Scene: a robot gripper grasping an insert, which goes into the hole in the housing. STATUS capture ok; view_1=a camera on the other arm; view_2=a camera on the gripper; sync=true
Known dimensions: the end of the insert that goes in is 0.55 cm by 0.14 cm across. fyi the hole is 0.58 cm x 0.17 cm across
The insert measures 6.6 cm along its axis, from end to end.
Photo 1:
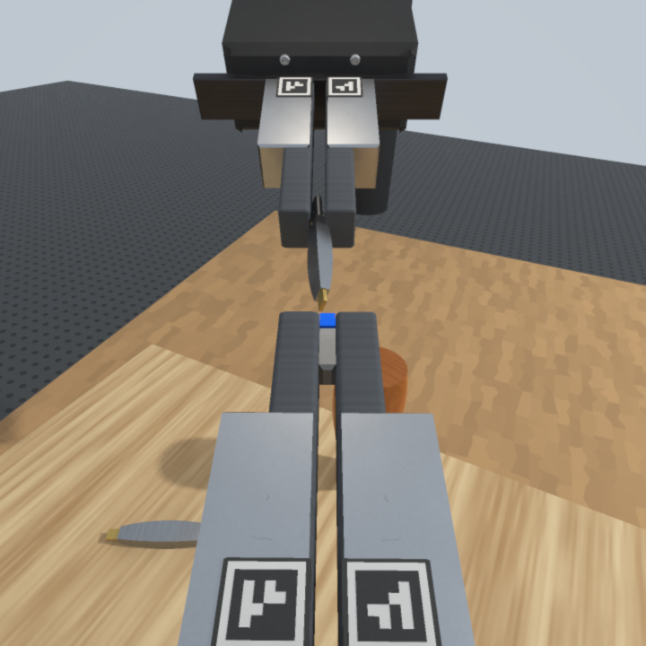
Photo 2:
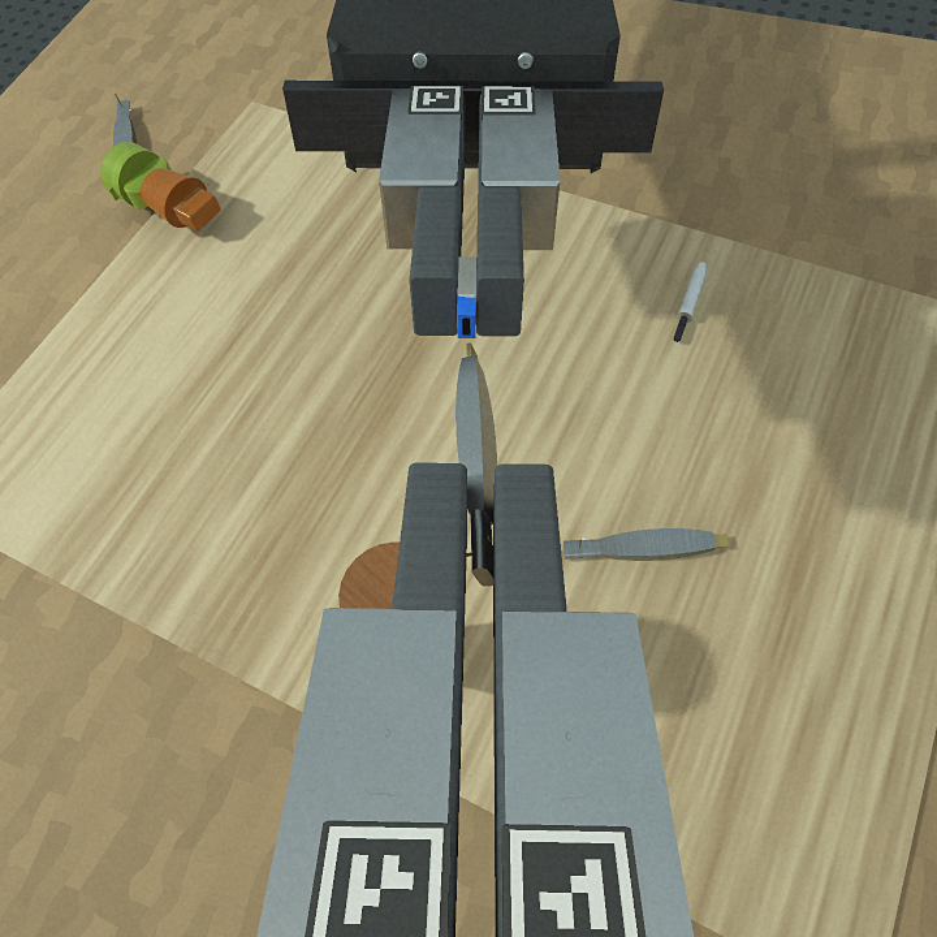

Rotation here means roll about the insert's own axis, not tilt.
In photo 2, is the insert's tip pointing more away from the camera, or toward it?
Away

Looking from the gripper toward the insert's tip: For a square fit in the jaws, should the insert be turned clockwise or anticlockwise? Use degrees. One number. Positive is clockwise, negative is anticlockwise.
20

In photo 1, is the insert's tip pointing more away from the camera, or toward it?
Toward
